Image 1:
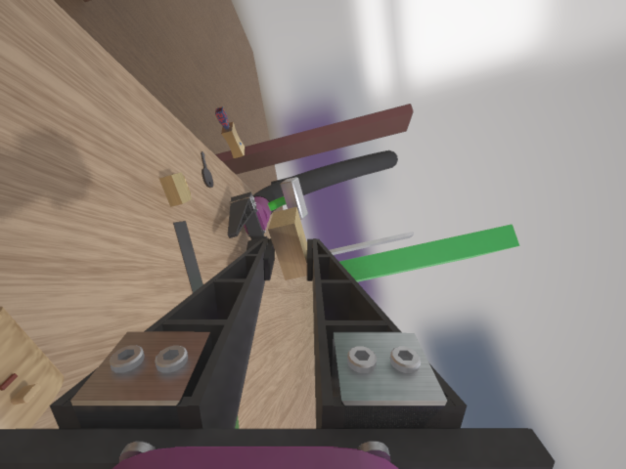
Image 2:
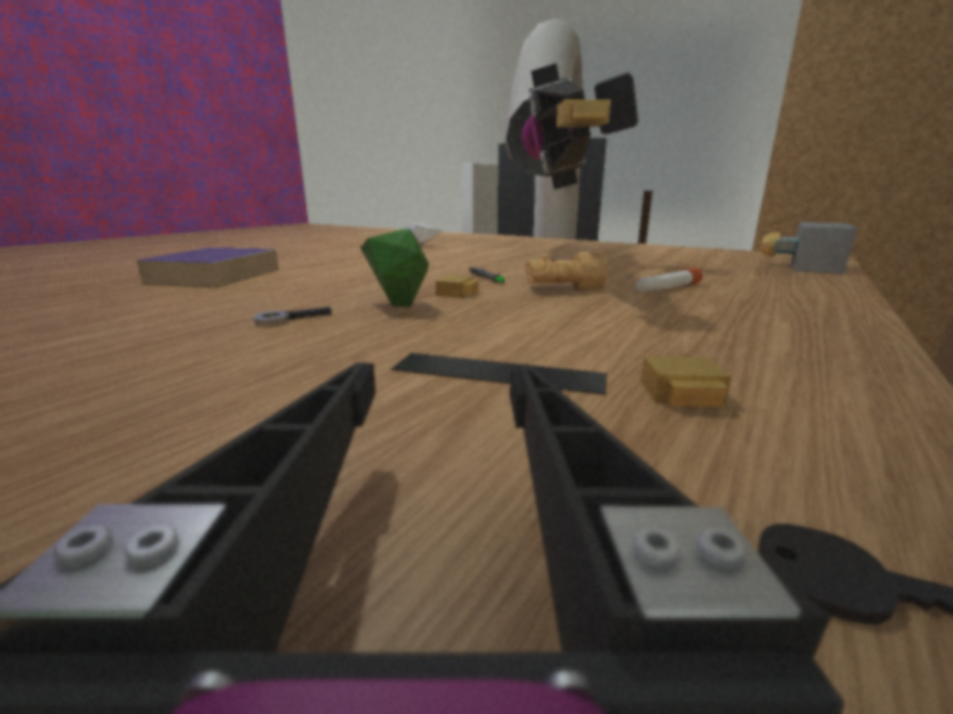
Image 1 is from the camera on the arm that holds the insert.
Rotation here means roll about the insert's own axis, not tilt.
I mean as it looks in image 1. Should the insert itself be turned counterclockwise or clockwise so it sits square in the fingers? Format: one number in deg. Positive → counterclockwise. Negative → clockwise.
-15
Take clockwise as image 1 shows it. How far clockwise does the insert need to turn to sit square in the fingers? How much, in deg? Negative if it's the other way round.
15
